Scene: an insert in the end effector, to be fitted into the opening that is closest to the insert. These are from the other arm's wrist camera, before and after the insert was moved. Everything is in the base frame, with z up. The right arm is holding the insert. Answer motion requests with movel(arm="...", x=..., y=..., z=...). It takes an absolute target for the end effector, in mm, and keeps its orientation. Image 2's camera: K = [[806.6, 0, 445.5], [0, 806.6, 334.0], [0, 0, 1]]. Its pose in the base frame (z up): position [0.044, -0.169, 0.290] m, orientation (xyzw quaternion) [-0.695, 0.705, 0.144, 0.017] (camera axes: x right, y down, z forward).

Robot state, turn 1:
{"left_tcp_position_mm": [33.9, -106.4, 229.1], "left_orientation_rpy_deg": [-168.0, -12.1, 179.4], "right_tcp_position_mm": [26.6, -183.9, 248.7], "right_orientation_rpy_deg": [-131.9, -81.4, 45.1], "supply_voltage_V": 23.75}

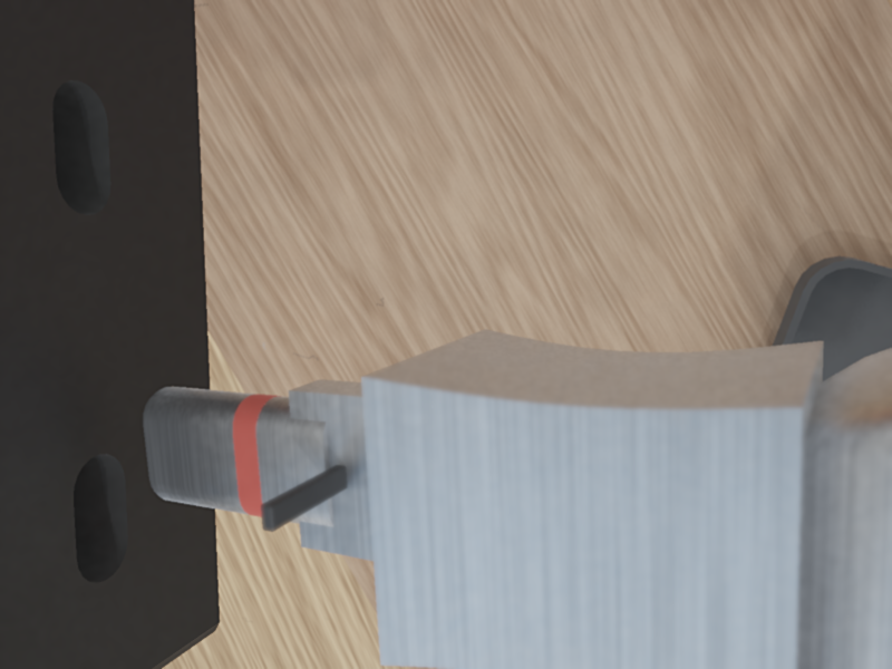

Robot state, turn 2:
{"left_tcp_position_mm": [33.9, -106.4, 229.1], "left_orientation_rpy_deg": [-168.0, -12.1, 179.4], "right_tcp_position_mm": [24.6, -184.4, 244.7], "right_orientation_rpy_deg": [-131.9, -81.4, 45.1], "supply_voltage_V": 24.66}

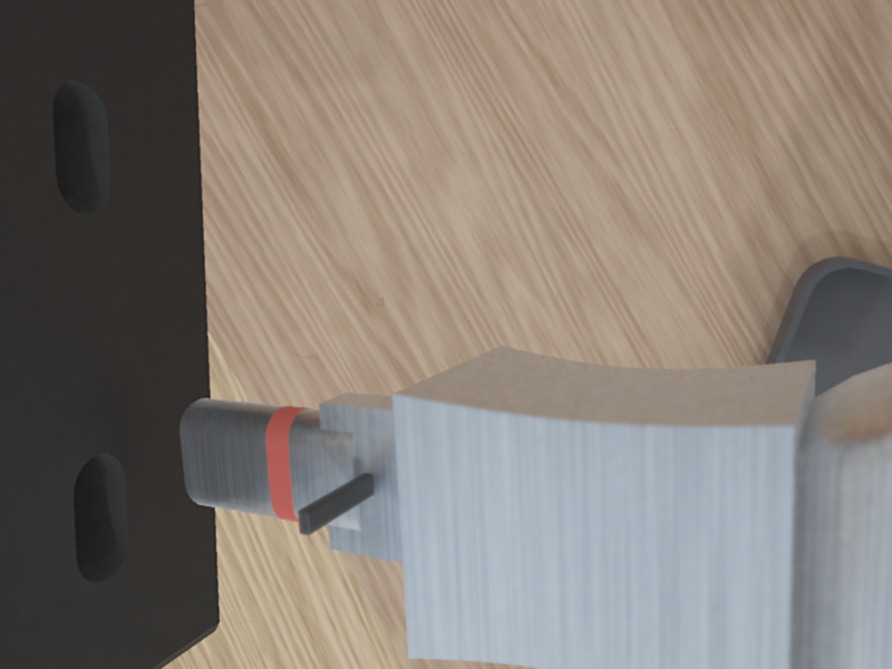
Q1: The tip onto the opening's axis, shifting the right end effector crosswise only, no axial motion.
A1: movel(arm="right", x=20.6, y=-183.9, z=250.7)
